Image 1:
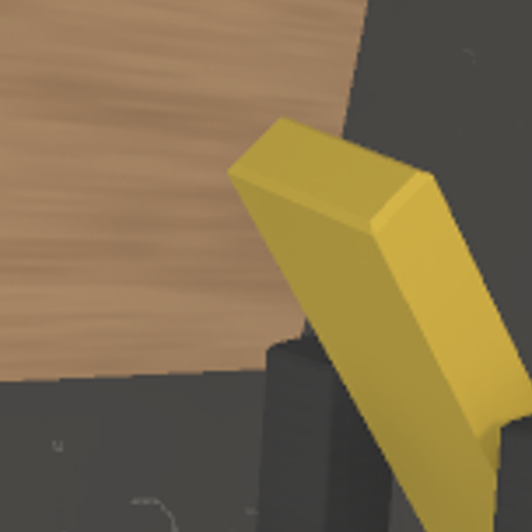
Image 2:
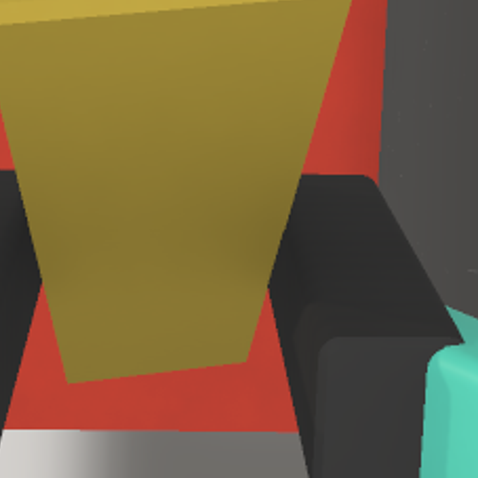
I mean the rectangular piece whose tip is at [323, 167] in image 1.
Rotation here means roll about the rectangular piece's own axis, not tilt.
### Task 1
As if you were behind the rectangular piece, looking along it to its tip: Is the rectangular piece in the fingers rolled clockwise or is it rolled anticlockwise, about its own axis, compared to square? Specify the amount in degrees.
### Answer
Anticlockwise, 7°
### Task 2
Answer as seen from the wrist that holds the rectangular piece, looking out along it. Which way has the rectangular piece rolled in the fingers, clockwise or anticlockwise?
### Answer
Anticlockwise
